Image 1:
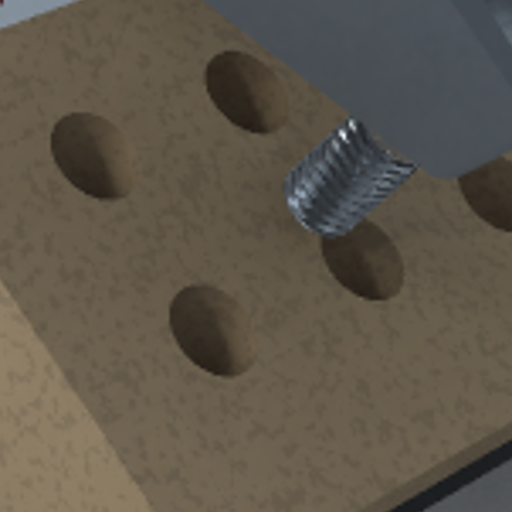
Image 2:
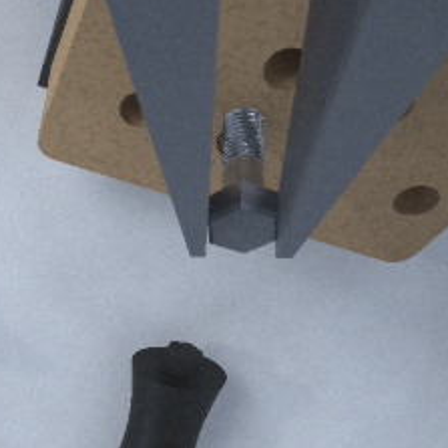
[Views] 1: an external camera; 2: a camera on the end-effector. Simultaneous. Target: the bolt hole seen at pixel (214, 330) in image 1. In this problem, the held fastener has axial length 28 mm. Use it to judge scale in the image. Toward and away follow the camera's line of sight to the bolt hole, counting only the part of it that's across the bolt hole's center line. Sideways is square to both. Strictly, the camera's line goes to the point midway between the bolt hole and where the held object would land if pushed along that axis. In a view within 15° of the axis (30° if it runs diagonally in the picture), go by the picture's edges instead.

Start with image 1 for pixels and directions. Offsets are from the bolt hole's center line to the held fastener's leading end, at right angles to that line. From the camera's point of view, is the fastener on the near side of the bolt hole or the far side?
The far side.
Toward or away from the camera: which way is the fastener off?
Away from the camera
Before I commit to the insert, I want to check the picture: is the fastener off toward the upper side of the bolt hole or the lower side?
It's off toward the upper side in the picture.
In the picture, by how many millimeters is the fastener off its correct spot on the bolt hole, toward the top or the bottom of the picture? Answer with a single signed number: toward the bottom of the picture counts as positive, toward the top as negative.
-2.3 mm
